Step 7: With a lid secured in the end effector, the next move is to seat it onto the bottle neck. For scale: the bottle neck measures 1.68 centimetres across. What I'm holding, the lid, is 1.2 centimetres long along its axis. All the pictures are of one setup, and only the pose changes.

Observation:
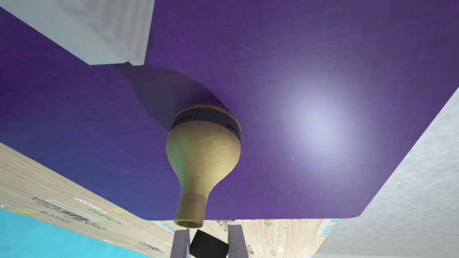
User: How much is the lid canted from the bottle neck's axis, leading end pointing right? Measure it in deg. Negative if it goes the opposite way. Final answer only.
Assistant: 17.6

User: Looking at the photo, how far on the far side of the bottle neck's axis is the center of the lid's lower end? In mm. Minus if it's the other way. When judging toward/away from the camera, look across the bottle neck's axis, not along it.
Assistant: 5

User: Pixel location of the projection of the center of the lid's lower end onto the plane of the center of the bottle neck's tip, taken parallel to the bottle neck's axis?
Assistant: [214, 230]

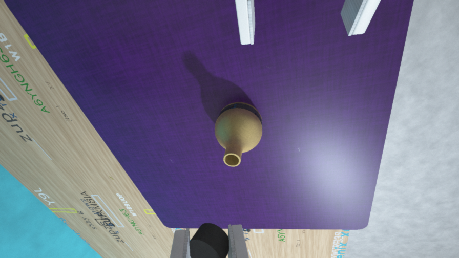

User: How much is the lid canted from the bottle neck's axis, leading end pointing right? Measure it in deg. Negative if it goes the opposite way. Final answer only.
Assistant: 17.0

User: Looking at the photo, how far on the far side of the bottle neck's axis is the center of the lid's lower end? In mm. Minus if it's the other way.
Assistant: -3

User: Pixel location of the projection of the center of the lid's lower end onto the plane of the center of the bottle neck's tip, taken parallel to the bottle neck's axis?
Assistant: [231, 157]

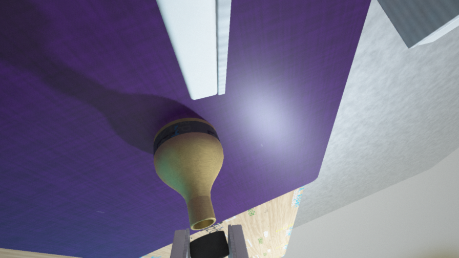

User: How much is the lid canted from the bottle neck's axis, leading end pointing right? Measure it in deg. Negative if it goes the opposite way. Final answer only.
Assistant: -1.3

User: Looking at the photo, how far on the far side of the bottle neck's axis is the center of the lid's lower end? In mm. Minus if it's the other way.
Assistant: -5

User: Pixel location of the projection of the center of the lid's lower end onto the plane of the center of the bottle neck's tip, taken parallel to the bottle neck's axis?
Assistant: [203, 221]

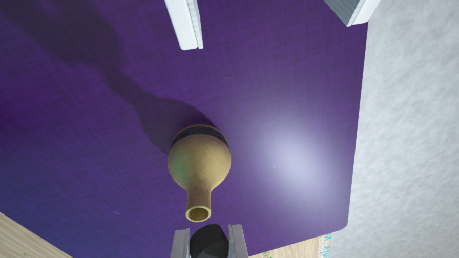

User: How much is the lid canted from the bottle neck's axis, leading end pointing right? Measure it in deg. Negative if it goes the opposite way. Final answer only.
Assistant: -20.5

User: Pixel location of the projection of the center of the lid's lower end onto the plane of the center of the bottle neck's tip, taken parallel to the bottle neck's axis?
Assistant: [205, 214]

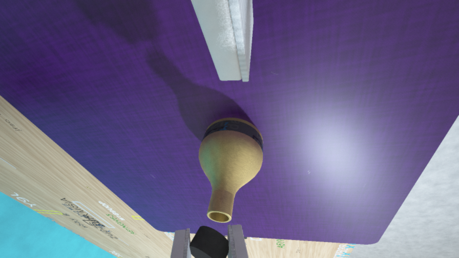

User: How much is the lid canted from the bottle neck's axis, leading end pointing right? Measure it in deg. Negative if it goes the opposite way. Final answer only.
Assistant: 17.7

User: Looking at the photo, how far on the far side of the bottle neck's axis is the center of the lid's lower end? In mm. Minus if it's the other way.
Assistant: -5

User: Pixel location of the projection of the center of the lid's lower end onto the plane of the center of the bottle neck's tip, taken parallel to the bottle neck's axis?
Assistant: [219, 213]

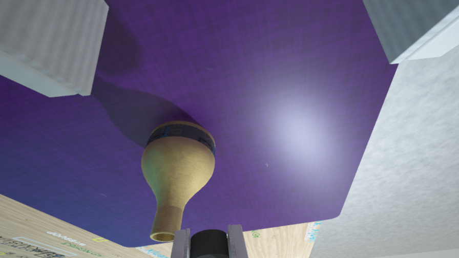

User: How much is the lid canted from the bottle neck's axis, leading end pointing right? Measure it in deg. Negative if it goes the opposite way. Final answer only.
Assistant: -3.6

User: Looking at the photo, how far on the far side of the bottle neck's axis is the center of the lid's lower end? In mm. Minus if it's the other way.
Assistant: -6

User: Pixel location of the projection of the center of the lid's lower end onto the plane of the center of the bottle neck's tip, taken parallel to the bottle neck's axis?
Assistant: [209, 234]

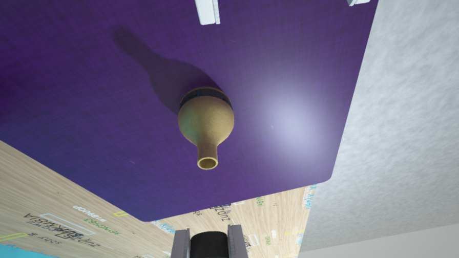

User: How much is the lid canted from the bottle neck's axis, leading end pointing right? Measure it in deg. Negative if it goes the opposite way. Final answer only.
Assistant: 0.0

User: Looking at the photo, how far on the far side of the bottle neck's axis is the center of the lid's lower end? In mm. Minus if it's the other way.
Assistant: 0

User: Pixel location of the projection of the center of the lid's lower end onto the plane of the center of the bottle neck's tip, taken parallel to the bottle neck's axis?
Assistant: [207, 163]

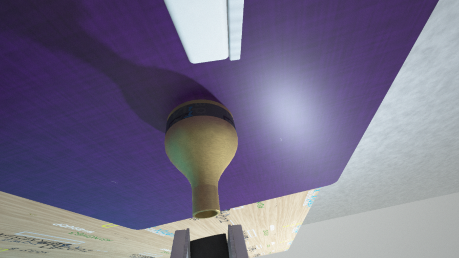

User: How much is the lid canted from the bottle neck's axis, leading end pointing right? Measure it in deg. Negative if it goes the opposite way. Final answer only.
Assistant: -3.6

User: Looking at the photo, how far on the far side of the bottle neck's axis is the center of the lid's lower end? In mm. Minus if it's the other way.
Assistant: 6

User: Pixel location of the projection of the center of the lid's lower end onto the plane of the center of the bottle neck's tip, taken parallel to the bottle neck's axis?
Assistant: [206, 217]
